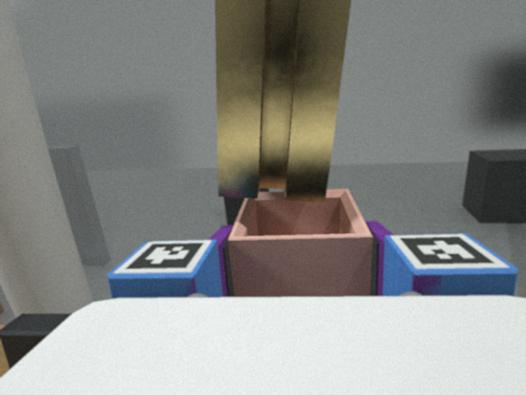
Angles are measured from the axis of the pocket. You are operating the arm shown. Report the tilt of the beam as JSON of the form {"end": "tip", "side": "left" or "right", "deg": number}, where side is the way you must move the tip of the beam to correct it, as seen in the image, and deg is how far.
{"end": "tip", "side": "right", "deg": 7}

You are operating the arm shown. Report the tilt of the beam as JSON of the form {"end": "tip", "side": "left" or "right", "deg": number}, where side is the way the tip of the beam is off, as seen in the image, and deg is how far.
{"end": "tip", "side": "left", "deg": 7}

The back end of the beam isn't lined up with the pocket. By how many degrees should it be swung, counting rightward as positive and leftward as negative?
-7°

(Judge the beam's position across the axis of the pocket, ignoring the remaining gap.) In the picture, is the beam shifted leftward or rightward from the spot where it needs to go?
It's shifted leftward.

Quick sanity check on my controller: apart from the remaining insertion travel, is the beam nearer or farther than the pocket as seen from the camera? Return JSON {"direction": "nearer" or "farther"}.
{"direction": "farther"}

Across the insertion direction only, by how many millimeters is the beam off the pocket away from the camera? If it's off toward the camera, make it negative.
+7.0 mm

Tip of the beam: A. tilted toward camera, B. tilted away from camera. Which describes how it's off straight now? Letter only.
B

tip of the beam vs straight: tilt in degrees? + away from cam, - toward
+3°
